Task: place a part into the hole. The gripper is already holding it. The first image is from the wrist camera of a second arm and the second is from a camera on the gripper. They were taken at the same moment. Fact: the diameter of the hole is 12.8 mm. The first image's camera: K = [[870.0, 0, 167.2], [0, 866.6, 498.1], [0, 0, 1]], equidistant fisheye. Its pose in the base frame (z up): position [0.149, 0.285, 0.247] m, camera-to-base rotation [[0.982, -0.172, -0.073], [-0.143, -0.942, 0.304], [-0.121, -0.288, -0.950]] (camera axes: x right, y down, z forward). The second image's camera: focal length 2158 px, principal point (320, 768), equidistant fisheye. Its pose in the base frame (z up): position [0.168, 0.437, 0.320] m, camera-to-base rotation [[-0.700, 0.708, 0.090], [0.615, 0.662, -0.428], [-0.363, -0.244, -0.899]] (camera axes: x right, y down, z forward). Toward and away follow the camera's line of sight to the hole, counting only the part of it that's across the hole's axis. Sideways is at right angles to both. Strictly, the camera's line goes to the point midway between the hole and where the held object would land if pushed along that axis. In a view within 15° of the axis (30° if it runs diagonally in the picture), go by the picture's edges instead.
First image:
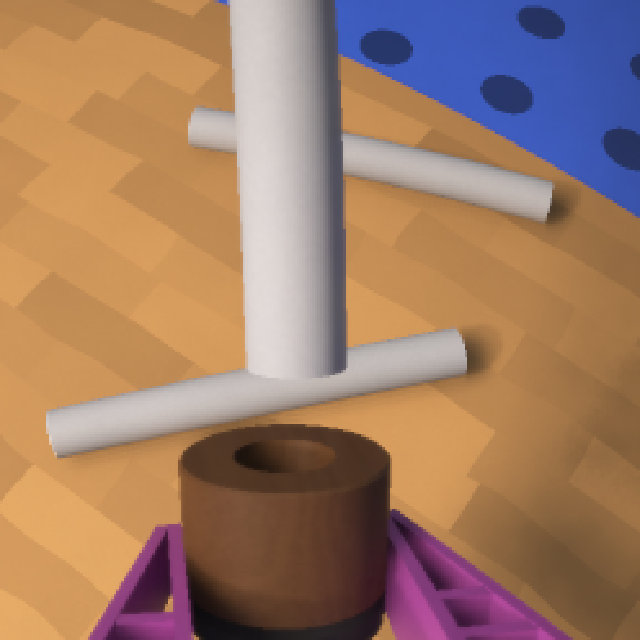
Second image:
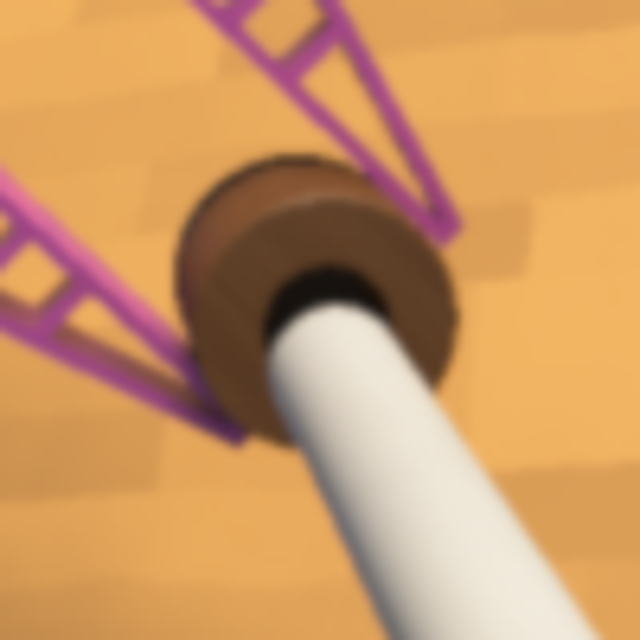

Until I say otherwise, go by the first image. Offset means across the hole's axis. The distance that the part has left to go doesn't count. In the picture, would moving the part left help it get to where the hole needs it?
Yes
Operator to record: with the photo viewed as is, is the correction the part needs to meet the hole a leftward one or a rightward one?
Leftward
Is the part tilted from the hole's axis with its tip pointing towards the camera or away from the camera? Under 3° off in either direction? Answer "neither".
neither
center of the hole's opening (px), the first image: (284, 455)
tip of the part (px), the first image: (296, 366)
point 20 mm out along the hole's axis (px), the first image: (281, 294)
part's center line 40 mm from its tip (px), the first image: (283, 30)
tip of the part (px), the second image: (334, 371)
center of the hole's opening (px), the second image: (327, 327)
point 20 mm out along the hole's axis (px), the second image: (362, 385)
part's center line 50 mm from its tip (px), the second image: (446, 567)
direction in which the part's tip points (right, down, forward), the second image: [-0.15, -0.45, 0.88]
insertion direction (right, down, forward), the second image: [-0.15, -0.45, 0.88]
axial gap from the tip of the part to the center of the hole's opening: 11 mm
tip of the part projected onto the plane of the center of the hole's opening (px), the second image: (316, 339)
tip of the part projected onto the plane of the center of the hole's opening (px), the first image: (297, 453)
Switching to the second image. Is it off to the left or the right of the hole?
left
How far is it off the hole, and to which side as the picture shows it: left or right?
2 mm to the left
